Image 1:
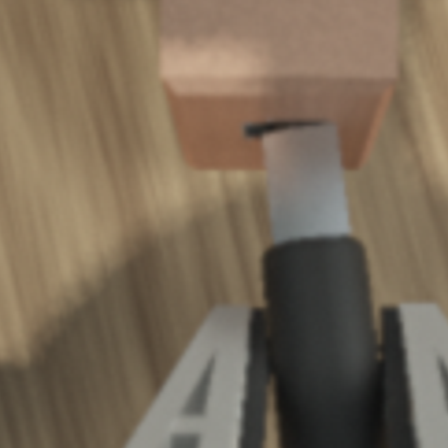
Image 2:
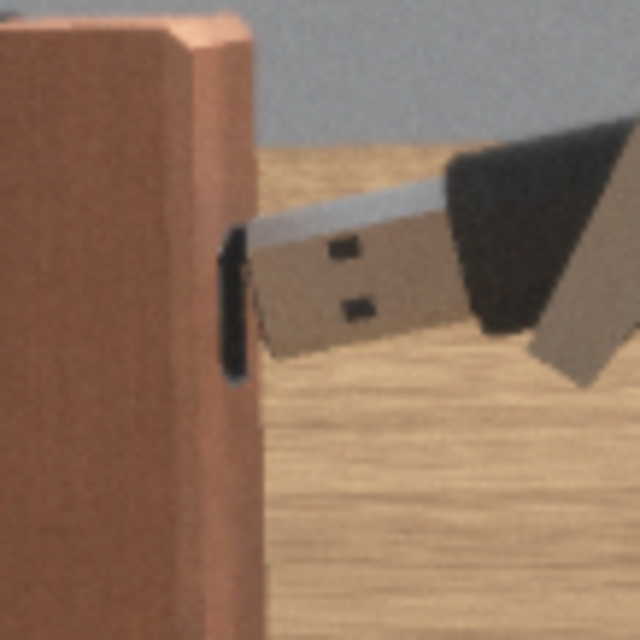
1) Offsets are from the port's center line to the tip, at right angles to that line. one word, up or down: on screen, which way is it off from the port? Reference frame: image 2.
up
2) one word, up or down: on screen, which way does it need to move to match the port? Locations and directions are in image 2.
down
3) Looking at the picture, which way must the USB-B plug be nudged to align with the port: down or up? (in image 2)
Down
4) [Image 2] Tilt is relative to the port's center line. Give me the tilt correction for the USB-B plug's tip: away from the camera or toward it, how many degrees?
Away from the camera, 5°
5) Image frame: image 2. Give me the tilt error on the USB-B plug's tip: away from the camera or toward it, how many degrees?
Toward the camera, 5°
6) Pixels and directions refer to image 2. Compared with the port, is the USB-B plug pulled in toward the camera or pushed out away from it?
Pushed out
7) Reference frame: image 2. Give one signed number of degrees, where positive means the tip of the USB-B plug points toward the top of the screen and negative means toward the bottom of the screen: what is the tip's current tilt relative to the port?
-12
